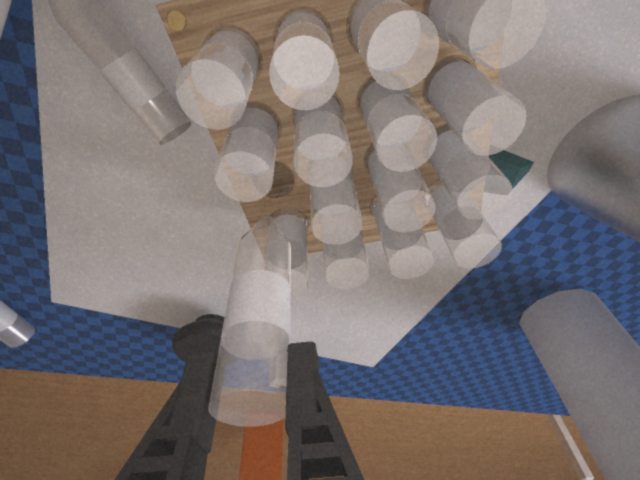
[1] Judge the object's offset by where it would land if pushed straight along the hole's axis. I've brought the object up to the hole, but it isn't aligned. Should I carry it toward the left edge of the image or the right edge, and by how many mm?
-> The right edge, 1 mm
